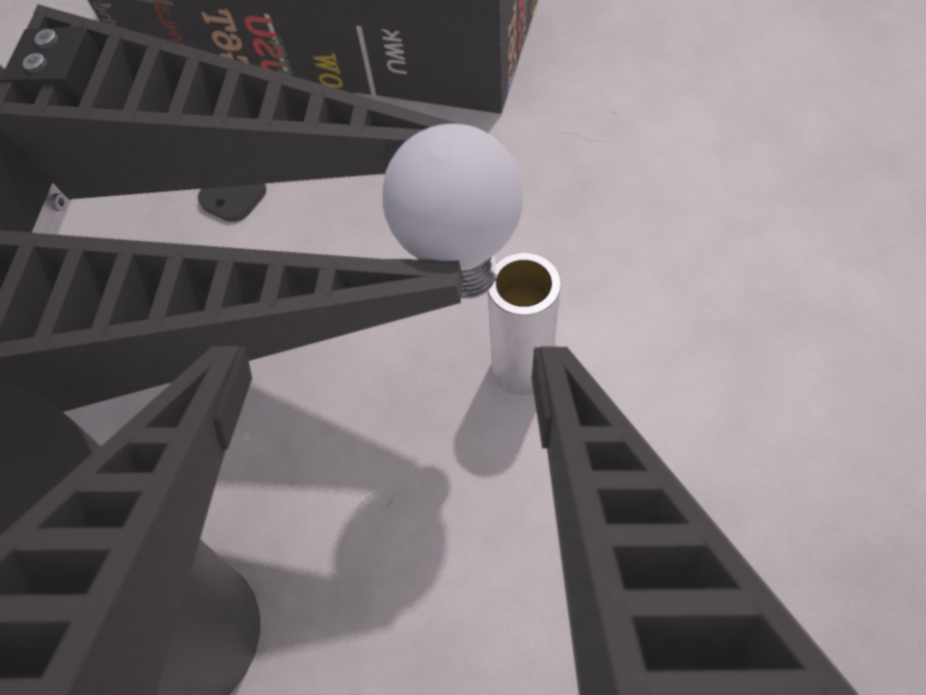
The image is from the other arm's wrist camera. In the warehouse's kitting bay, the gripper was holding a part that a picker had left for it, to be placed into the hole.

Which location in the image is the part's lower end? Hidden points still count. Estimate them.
(469, 276)
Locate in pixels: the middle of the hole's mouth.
(523, 282)
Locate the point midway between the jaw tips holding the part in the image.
(467, 212)
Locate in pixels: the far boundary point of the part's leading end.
(469, 254)
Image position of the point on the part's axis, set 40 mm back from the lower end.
(447, 171)
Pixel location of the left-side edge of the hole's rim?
(495, 284)
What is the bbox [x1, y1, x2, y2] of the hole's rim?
[495, 259, 552, 307]
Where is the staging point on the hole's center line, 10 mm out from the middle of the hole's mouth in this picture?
(524, 261)
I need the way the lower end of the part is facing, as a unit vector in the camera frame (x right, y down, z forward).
[0.12, 0.44, 0.89]
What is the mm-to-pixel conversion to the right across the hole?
3.7
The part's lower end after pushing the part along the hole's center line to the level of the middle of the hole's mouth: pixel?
(472, 302)
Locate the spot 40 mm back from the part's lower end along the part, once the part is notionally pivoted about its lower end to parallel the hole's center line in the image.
(459, 167)
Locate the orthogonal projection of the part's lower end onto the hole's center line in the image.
(524, 256)
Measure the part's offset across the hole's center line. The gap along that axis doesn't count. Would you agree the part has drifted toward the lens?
Yes
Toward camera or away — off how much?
5 mm toward the camera.
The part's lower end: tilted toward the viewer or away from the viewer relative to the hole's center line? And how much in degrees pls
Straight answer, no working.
Away, 1.4°
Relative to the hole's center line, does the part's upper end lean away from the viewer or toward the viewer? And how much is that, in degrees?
Toward, 1.4°
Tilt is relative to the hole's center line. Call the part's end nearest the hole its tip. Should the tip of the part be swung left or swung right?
It should be swung left.
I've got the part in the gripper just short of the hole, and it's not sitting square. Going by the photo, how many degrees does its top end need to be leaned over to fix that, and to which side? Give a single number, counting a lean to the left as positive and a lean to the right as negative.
-3.4°
